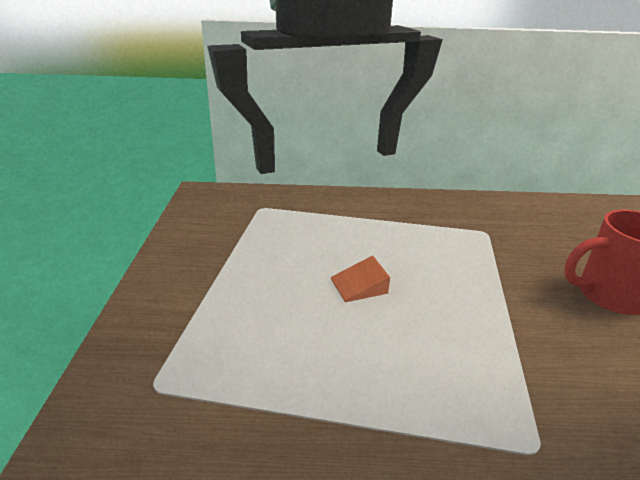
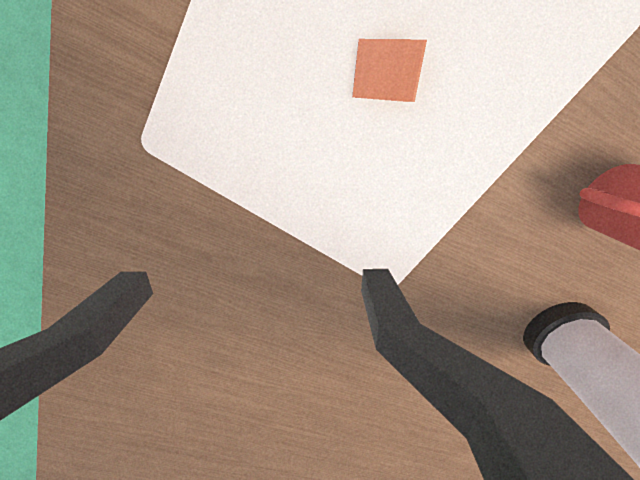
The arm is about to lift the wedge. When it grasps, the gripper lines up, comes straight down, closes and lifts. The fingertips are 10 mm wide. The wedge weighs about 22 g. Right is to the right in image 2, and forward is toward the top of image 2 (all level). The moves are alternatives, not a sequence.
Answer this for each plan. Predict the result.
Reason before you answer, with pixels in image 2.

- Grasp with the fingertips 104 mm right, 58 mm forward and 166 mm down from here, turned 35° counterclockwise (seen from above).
Open fingertips: (374, 133) and (460, 72)
Their height above the table: 18 mm
Way in: clear.
The fingers overlap it by 3 mm from their tips.
They meet a corner or a slope.
That's too steep for friction to hold.
Answer: It slips out as the fingers close.

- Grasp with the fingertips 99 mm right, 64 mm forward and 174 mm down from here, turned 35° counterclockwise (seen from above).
Open fingertips: (368, 125) and (451, 64)
Their height above the table: 10 mm
Way in: clear.
The fingers overlap it by 11 mm from their tips.
They meet a corner or a slope.
That's too steep for friction to hold.
Answer: It slips out as the fingers close.
